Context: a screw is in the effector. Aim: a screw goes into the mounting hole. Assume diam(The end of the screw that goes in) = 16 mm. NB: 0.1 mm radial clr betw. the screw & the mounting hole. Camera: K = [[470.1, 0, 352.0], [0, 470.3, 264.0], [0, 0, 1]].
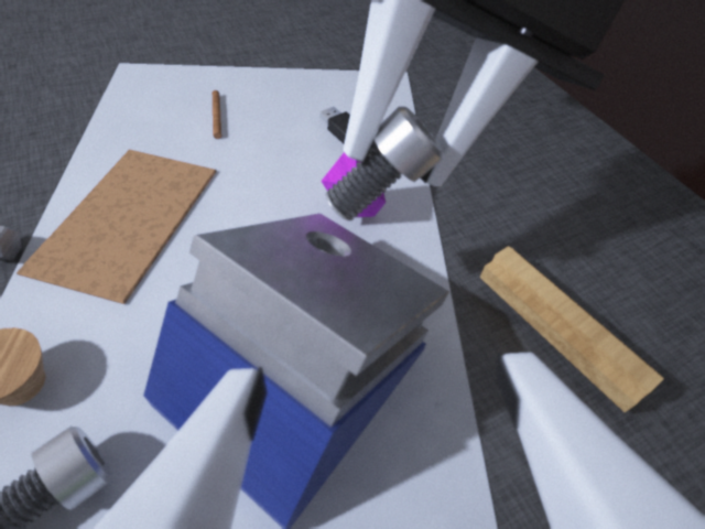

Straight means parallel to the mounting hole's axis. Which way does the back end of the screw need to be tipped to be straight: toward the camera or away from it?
The back end needs to be tipped away from the camera.
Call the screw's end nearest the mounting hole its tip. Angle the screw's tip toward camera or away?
toward
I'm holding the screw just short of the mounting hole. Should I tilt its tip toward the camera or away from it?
Toward the camera.
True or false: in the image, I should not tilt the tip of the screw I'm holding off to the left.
True
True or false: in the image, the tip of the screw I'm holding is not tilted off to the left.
False
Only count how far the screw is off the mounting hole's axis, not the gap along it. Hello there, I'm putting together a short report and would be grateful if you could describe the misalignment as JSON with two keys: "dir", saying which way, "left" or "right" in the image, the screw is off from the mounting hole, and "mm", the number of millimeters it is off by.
{"dir": "left", "mm": 1.8}
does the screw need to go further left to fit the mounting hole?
no
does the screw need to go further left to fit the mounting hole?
no
